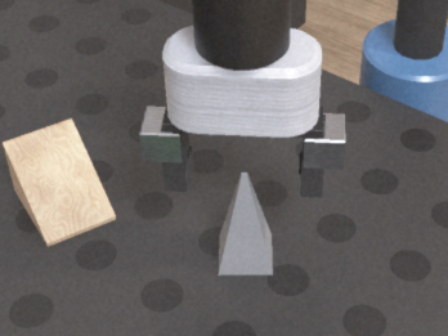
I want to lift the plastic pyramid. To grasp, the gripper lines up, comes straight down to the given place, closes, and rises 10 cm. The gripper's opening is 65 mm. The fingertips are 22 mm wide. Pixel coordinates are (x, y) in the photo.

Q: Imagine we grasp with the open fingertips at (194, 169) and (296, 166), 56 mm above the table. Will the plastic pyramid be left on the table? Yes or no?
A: Yes
